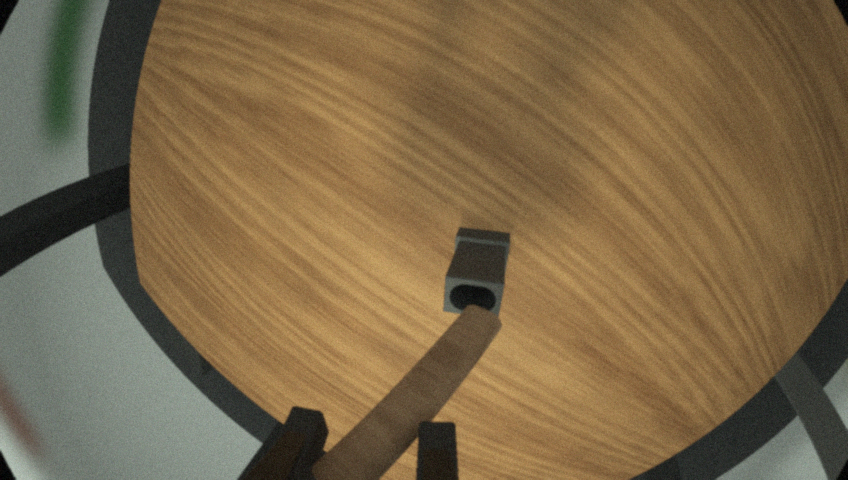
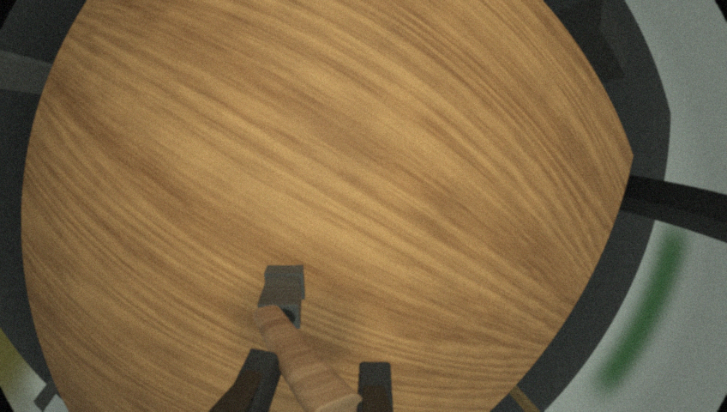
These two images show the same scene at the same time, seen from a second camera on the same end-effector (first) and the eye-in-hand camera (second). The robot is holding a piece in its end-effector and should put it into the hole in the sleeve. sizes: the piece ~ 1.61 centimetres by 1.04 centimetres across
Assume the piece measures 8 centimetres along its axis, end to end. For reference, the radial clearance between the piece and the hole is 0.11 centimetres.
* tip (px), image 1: (483, 317)
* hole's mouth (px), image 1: (472, 299)
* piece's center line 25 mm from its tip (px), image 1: (446, 363)
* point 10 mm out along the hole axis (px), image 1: (469, 314)
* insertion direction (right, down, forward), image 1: [0.25, -0.38, 0.89]
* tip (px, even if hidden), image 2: (267, 314)
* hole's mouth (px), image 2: (279, 317)
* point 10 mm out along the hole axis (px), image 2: (277, 328)
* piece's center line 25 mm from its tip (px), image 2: (280, 334)
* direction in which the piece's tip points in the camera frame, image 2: [-0.56, 0.01, 0.83]
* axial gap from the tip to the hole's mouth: 4.2 mm
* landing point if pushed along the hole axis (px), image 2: (268, 310)
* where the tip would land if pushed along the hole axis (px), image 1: (484, 311)
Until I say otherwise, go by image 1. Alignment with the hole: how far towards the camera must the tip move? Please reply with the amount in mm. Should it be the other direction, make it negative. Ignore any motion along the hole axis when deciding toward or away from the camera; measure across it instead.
+4.8
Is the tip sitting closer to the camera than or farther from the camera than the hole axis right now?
farther
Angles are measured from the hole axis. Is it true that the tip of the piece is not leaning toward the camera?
No
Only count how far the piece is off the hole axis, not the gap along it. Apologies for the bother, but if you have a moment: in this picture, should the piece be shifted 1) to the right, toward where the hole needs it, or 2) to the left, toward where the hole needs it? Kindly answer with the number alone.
2
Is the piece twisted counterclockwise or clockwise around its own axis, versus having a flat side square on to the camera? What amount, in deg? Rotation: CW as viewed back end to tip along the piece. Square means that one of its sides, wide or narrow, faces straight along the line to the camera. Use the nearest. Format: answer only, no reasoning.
21° counterclockwise
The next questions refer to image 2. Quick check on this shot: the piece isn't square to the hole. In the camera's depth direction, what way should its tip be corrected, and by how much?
Toward the camera, 18°
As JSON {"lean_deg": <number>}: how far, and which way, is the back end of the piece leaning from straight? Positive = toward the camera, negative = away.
{"lean_deg": 18}
